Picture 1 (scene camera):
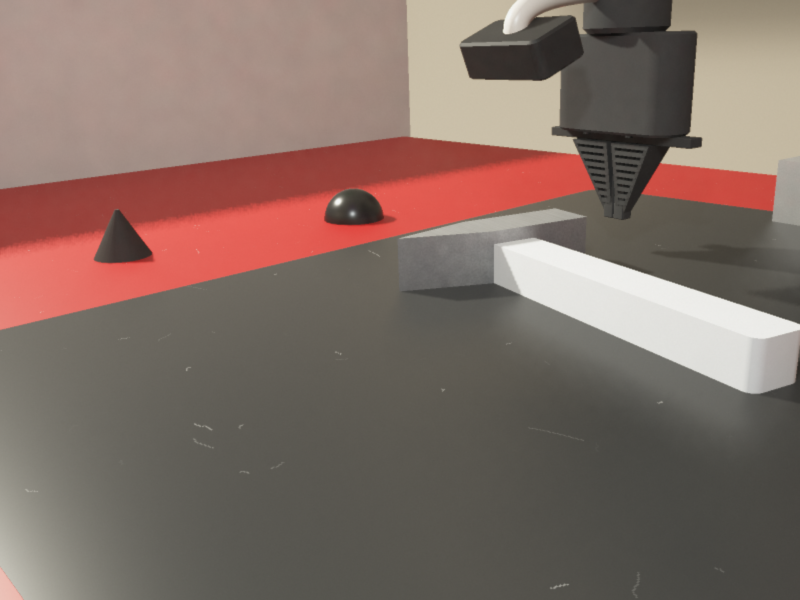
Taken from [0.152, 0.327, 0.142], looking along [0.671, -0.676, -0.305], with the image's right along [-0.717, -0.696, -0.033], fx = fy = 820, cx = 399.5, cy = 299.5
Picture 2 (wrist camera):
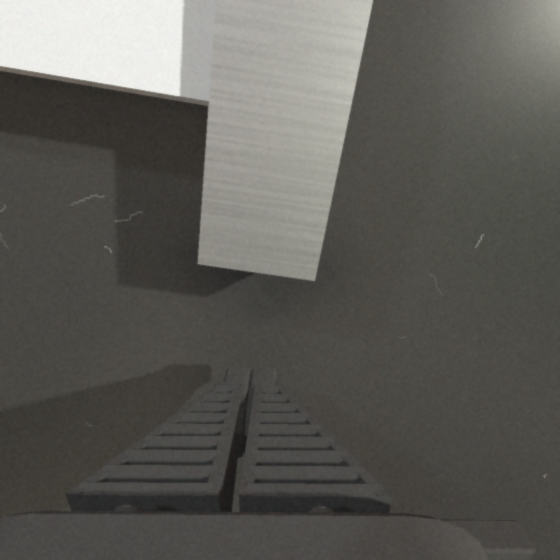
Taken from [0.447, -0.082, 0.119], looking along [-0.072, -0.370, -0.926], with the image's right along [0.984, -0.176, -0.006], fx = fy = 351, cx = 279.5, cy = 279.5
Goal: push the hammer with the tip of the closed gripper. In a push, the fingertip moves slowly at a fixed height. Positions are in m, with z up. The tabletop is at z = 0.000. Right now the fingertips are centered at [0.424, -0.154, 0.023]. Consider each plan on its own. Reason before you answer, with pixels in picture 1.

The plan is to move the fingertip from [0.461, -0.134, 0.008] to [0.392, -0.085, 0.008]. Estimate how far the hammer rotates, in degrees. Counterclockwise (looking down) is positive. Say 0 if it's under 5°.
Center of mass: [514, 251]
Path: [552, 237] to [604, 269]
Looking along the push, its line passes 0.046 m left of the center of mass.
Pushing on the left turns it clockwise.
Answer: -47

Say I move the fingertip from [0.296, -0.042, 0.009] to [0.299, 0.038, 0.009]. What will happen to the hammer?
Center of mass: [514, 251]
Path: [734, 319] to [645, 368]
Looking along the push, its line passes 0.145 m left of the center of mass.
Pushing on the left turns it clockwise.
Answer: It slides, and turns clockwise by about 25° (seen from above).

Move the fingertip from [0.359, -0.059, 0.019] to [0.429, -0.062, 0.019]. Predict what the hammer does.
Center of mass: [514, 251]
Path: [632, 270] to [528, 250]
Looking along the push, its line passes 0.001 m left of the center of mass.
The fingertip meets that side 74° from head-on, so it slides along it, and the force ends up left of the center of mass.
That turns it clockwise.
Answer: It slides, and turns clockwise by about 15° (seen from above).

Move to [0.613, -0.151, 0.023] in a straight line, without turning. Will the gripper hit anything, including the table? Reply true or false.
Path of the gripper's tip: [617, 217] to [407, 189]
Height above the table: 0.023 m to 0.023 m
Nothing is in the way.
Answer: false

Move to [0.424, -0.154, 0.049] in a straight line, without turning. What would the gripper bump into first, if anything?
Path of the gripper's tip: [617, 217] to [618, 178]
Height above the table: 0.023 m to 0.049 m
Nothing is in the way.
Answer: Nothing
